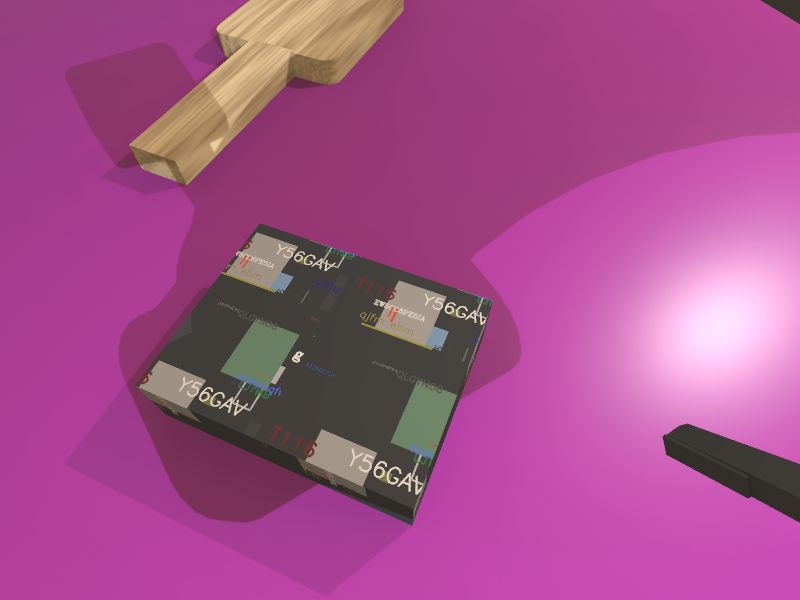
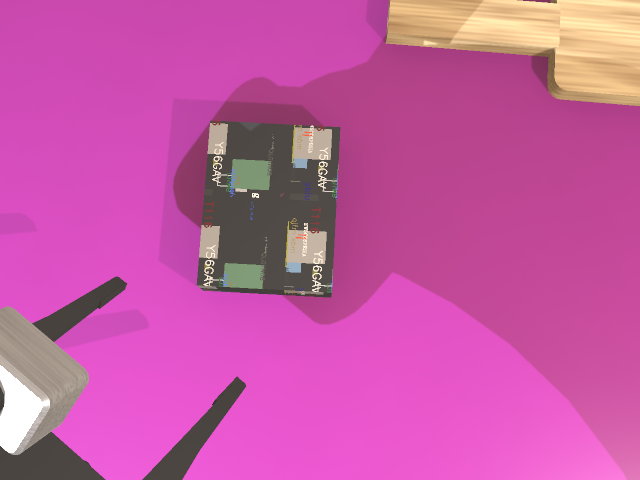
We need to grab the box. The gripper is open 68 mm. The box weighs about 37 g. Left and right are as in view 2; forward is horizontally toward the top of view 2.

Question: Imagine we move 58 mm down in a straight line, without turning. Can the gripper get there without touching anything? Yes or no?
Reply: No
